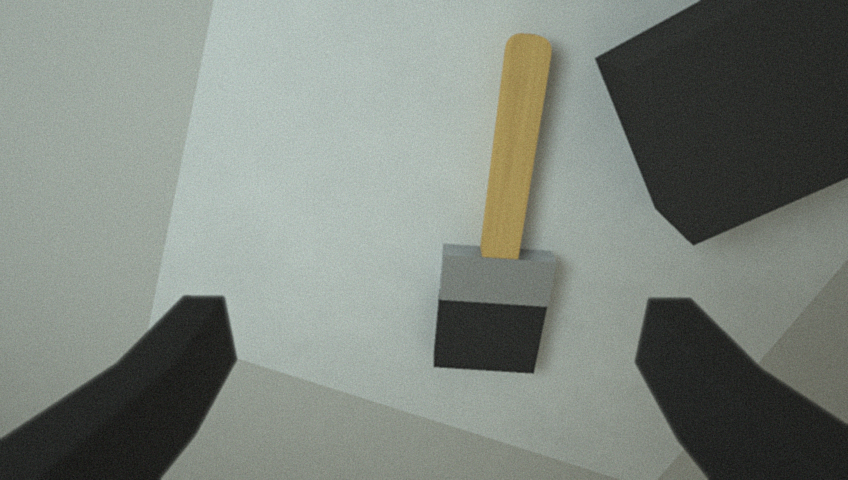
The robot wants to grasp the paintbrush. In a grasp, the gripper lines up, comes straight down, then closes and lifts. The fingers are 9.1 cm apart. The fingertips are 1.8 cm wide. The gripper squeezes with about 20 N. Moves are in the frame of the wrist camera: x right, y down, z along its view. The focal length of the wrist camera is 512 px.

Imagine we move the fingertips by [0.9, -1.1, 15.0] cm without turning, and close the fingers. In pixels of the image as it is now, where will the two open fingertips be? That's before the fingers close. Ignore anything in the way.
[357, 257] and [534, 258]

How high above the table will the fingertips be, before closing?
0.5 cm

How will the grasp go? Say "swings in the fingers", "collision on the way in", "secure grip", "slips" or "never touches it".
collision on the way in

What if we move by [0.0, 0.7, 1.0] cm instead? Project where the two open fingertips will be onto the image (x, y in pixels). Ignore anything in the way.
[246, 349] and [623, 352]
